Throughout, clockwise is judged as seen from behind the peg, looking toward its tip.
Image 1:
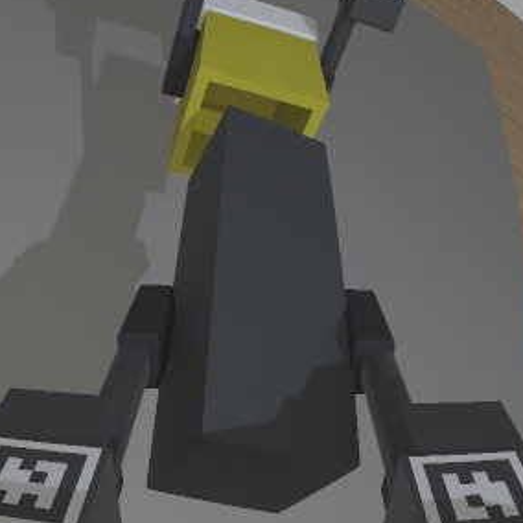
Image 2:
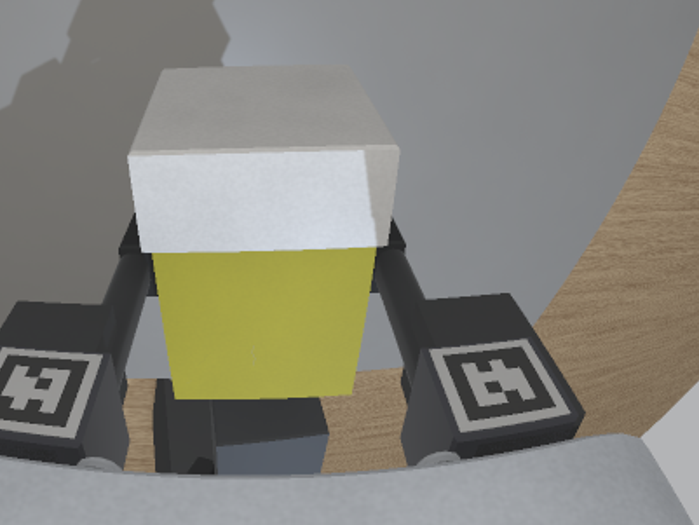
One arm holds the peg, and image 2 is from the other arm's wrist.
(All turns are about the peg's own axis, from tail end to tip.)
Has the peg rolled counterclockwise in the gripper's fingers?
no
